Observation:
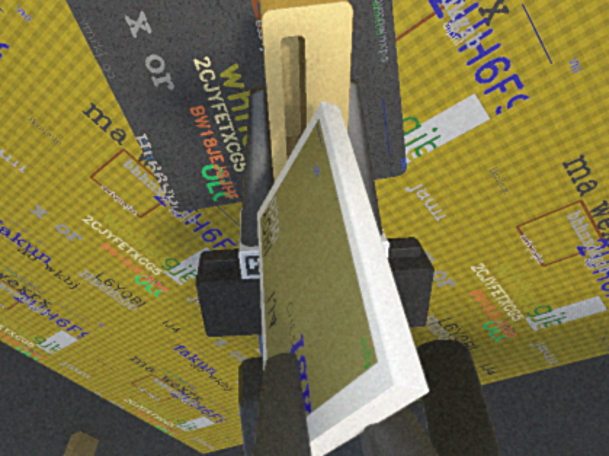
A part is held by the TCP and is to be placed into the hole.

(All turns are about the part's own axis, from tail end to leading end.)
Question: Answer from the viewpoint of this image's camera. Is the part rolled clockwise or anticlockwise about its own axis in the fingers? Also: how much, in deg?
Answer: clockwise, 26°
